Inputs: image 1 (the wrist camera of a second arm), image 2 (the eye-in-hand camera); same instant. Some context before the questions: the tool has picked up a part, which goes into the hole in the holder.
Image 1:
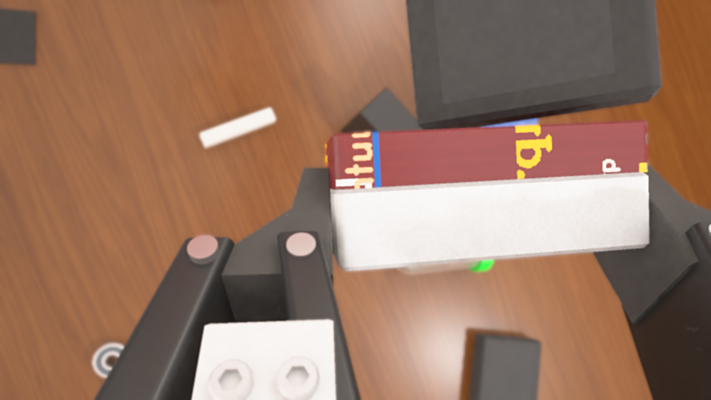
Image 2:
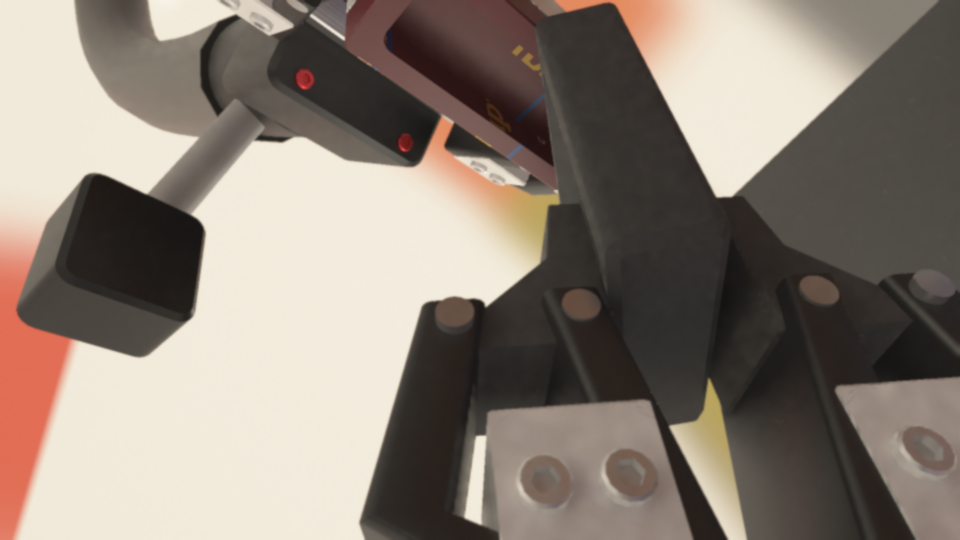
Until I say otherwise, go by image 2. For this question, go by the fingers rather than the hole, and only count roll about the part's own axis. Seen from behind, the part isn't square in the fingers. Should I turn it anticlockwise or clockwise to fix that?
clockwise
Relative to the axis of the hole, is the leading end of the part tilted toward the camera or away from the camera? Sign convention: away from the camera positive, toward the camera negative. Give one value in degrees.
3
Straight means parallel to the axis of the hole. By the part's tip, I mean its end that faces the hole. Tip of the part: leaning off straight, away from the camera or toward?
Away
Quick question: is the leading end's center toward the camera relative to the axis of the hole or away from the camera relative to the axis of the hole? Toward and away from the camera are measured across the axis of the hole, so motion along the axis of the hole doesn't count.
away
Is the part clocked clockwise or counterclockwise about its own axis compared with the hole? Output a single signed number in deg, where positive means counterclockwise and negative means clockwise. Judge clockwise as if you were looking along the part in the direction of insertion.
-36
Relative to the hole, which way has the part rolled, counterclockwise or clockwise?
clockwise
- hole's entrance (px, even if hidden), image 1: (471, 133)
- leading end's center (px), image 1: (529, 117)
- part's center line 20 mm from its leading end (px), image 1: (521, 26)
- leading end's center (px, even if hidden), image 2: (584, 120)
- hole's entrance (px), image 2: (506, 87)
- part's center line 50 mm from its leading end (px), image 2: (652, 315)
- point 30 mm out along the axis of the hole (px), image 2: (529, 193)
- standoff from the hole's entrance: 4 mm
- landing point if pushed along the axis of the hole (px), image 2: (580, 109)
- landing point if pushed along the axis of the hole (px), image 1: (529, 133)
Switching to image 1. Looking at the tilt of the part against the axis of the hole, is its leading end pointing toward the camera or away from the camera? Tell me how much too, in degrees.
toward, 1°
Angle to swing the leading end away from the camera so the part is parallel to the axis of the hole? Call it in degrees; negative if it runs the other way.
1
